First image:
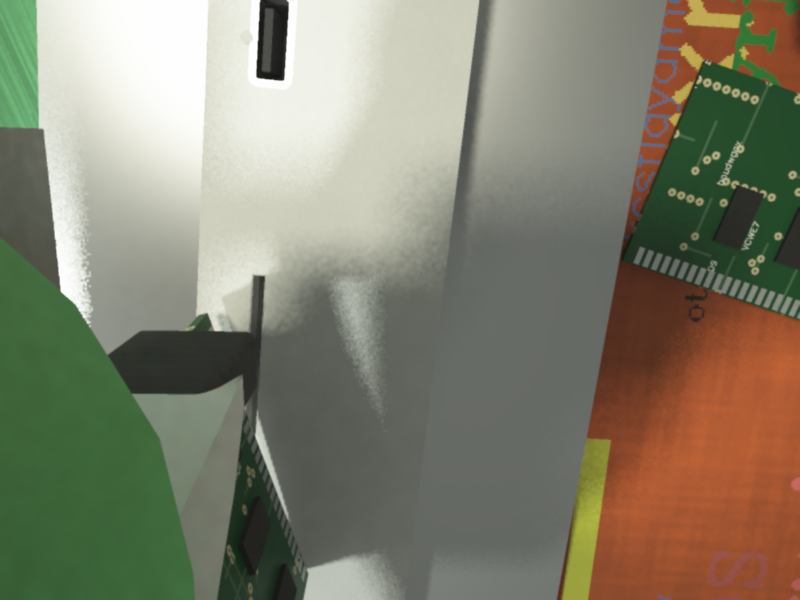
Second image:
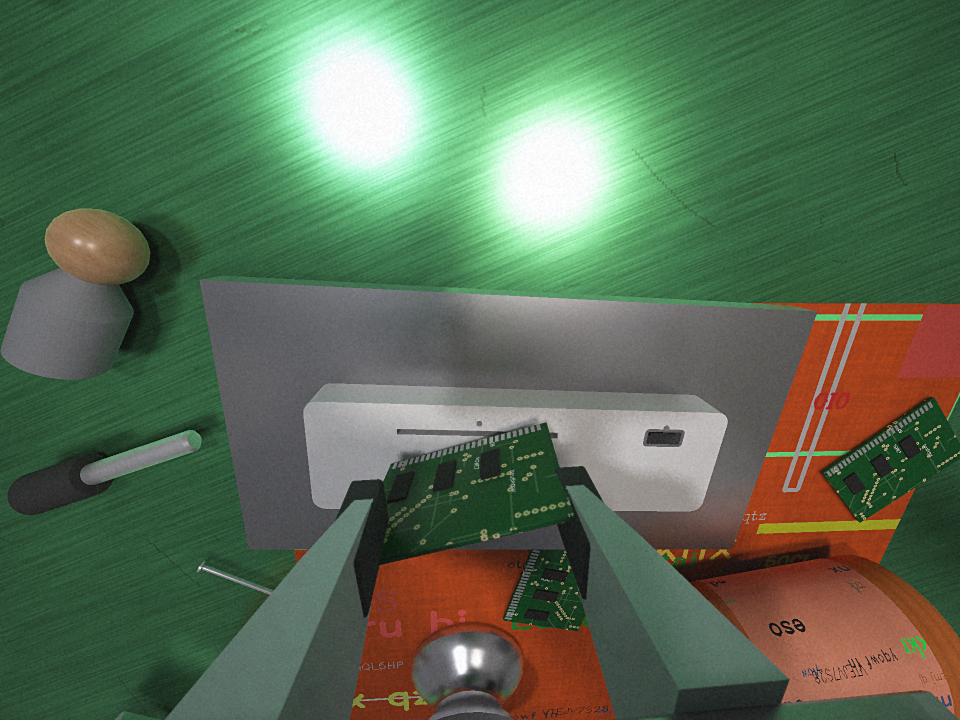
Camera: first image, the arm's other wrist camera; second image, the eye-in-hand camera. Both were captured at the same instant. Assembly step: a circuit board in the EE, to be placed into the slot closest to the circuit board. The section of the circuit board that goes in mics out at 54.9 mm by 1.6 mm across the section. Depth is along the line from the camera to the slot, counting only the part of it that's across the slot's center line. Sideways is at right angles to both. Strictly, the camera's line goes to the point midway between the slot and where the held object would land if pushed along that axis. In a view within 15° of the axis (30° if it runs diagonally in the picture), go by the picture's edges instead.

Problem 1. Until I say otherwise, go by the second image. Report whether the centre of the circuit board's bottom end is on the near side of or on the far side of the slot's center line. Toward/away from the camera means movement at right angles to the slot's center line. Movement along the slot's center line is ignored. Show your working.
The second image: leading end at x=467, y=445, slot at x=478, y=433
The first image: leading end at x=257, y=452, slot at x=250, y=423
Let g be the gap along the axis, d the offset away from the second image's camera, and s the offset to the right in the second image
s ≈ -4.1 mm
In the second image it looks 3.2 mm out along the axis: 0.51 g + 0.86 d + 0.03 s = 3.2
In the first image it looks 4.0 mm out along the axis: 0.45 g - 0.44 d - 0.78 s = 4.0
Solving: g = 3.5 mm, d = 1.8 mm
Answer: Far side
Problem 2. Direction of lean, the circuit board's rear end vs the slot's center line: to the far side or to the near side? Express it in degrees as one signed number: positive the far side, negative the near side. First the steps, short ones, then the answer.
Leading end at x=467, y=445
30 mm back along its center line: x=460, y=507
If it were straight, that would be at x=470, y=508
The difference has a component of 1.2 px to the near side
At about 3.14 px/mm, that's 1.2 / 3.14 = 0.4 mm
Its rear end leans asin(0.4 / 30) = 1° that way, so its leading end points to the far side
Answer: -1
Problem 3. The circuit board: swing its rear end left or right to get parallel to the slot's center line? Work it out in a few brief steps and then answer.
Leading end at x=467, y=445
30 mm back along its center line: x=460, y=507
If it were straight, that would be at x=470, y=508
The difference has a component of 10.2 px left
At about 3.87 px/mm, that's 10.2 / 3.87 = 2.6 mm
Its rear end leans asin(2.6 / 30) = 5° that way, so its leading end points right
Answer: Right
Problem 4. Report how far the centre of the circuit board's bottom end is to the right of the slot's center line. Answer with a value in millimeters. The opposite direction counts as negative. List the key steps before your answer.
Leading end at x=467, y=445, slot at x=478, y=433
Gap along the axis ≈ 3.6 mm
Pushed straight in, it lands at x=467, y=439
Its miss has a component of 11.9 px left
Scale that way ≈ 2.91 px/mm
Offset = 11.9 / 2.91 = 4.1 mm
Answer: -4.1
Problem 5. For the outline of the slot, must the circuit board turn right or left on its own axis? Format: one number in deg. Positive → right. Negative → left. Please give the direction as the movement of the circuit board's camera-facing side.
21
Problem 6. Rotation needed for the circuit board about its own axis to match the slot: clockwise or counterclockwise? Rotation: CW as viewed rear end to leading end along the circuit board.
Clockwise
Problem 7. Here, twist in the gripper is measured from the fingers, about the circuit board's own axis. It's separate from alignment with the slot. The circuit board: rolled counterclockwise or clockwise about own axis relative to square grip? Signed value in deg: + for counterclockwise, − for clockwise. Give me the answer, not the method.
16
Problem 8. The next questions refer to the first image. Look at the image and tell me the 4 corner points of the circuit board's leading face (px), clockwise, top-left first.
x=200, y=318, x=209, y=316, x=307, y=570, x=299, y=571
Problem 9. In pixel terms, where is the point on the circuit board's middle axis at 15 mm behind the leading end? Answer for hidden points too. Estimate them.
x=237, y=503
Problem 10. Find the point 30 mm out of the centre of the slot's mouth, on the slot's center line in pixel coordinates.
x=203, y=512
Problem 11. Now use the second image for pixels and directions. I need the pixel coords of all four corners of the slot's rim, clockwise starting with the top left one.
x=398, y=429, x=556, y=433, x=556, y=438, x=398, y=434
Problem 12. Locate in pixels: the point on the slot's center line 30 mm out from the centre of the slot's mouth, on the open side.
x=484, y=491
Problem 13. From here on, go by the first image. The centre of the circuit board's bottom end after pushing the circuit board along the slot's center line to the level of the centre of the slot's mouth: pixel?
x=261, y=444
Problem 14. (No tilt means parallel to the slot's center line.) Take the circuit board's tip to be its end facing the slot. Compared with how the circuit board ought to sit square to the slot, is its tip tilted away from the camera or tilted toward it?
Toward it
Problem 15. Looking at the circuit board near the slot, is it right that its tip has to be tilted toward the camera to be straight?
No
